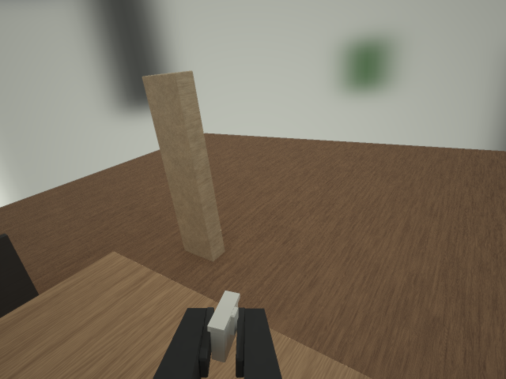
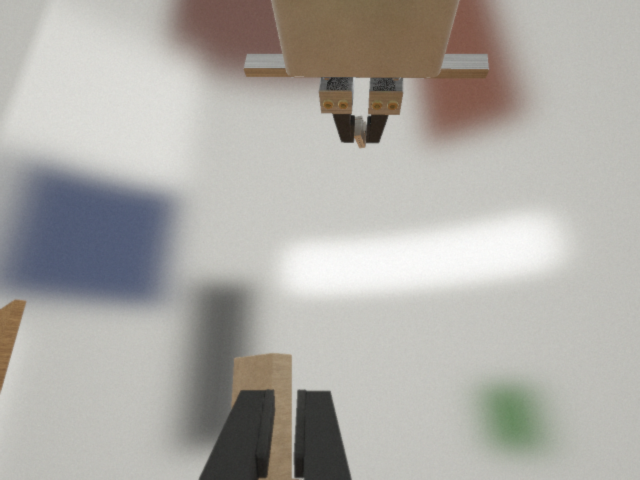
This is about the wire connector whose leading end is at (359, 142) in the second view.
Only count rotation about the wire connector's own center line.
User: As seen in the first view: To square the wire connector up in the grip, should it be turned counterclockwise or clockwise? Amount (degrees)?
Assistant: 16° counterclockwise
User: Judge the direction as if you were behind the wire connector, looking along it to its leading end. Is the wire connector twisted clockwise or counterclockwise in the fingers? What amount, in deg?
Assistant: 16° clockwise
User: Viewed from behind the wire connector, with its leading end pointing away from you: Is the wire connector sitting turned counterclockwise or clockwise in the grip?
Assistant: clockwise
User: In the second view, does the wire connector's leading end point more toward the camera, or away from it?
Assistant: toward
